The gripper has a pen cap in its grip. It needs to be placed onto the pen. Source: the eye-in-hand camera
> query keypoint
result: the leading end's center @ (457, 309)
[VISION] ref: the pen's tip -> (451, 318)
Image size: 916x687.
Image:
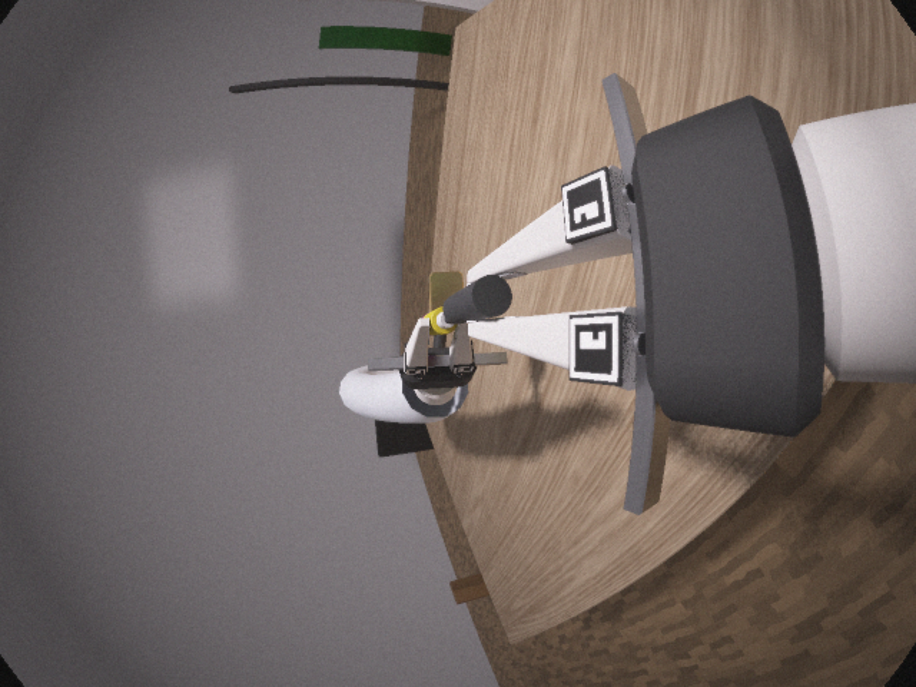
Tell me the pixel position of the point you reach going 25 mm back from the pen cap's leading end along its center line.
(469, 304)
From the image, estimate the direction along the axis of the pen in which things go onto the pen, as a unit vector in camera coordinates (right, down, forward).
[-0.22, 0.00, 0.98]
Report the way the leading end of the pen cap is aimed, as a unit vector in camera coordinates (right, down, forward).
[-0.22, 0.00, 0.98]
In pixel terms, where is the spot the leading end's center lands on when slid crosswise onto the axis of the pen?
(457, 316)
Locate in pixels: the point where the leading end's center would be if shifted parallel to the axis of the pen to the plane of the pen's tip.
(450, 311)
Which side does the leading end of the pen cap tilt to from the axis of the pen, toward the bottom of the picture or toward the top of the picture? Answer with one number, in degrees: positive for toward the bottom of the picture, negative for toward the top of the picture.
0
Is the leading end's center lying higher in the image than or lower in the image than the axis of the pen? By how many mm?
4 mm higher
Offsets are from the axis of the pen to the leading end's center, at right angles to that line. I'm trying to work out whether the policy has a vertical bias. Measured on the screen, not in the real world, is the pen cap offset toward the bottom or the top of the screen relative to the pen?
Top
